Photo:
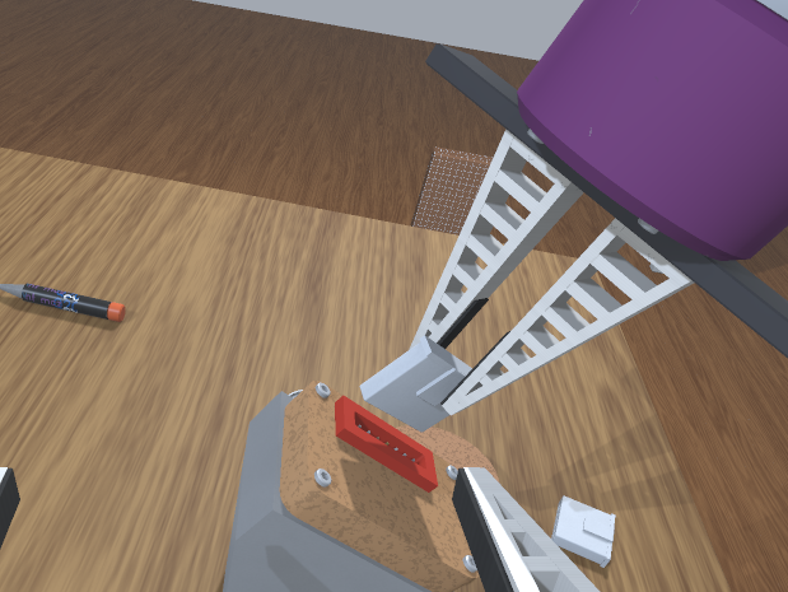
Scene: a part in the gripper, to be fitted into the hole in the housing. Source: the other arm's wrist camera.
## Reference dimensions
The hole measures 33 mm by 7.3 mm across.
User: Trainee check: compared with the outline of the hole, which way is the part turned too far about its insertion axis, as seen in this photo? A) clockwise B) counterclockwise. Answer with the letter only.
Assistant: B
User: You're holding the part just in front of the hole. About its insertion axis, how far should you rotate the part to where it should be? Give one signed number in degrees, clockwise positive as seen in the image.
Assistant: +16°
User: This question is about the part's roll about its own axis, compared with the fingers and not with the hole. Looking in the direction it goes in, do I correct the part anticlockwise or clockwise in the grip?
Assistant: anticlockwise
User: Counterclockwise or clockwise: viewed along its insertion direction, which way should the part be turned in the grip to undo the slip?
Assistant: It should be turned counterclockwise in the grip.
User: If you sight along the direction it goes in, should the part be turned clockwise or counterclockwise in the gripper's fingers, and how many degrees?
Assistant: Counterclockwise, 28 degrees
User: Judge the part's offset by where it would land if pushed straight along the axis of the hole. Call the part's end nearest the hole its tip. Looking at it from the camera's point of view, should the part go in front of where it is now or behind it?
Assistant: behind
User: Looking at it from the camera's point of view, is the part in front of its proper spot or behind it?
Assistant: front
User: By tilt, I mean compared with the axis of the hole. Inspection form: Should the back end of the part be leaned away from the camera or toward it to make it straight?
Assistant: The back end should be leaned 4° toward the camera.
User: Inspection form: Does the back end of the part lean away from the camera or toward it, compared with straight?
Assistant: The back end leans 4° away from the camera.
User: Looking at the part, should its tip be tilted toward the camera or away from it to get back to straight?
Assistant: away
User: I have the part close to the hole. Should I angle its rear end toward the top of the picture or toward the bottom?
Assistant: Top
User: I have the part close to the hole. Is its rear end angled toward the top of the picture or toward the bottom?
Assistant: Bottom
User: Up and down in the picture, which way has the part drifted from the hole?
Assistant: Up
